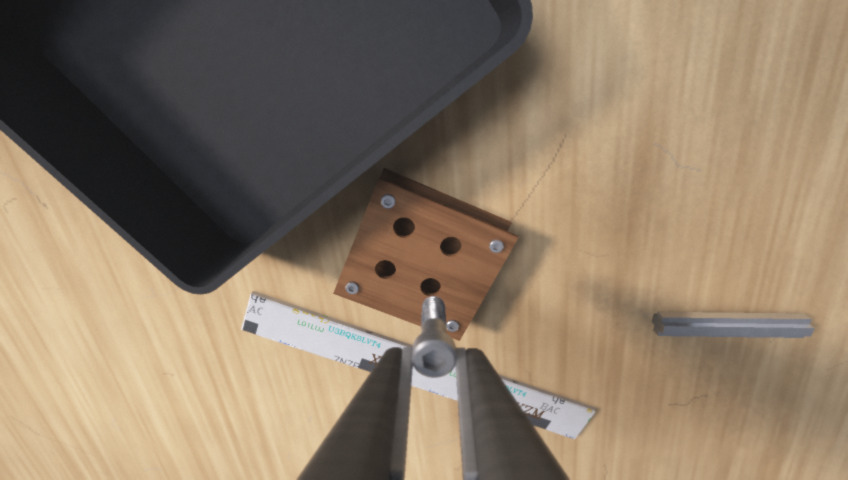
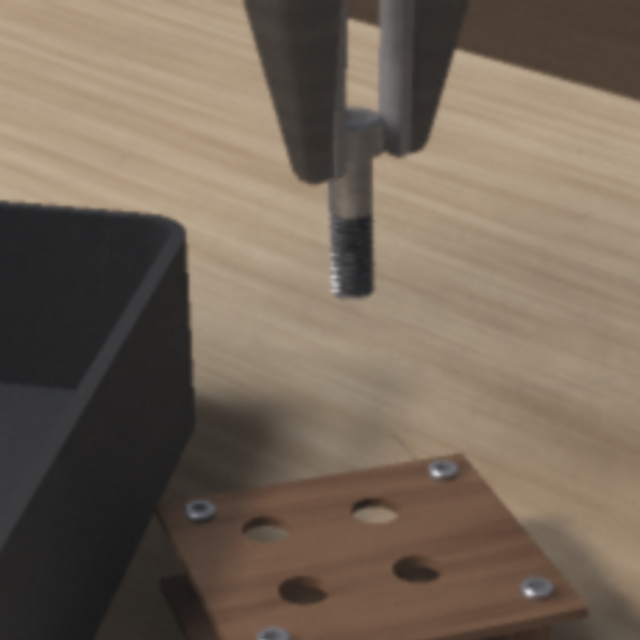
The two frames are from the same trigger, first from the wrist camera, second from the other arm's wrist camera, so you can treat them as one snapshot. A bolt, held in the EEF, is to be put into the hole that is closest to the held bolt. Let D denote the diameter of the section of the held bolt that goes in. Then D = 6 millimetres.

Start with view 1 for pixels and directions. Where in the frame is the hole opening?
(450, 246)

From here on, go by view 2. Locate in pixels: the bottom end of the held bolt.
(352, 292)

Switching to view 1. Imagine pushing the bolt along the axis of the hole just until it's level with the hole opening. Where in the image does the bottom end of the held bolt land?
(434, 247)

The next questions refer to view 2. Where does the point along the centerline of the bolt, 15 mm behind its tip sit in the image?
(350, 180)

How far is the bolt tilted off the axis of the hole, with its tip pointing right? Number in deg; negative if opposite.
2

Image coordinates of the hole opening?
(375, 510)

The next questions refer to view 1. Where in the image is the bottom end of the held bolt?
(433, 305)

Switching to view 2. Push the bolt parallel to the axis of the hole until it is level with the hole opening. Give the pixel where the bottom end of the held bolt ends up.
(349, 524)

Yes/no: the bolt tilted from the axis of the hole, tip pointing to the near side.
Yes

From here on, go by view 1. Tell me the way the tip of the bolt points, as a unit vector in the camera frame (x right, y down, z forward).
[0.02, -0.34, 0.94]

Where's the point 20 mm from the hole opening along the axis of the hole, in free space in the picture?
(453, 274)

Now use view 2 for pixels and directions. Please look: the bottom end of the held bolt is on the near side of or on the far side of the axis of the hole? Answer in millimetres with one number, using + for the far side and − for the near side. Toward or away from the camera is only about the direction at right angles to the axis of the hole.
-4

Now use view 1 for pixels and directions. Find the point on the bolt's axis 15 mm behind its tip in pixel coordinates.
(434, 338)

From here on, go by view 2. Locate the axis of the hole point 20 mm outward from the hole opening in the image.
(378, 388)

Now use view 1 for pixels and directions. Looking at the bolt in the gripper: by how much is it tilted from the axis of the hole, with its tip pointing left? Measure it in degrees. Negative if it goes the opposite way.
1
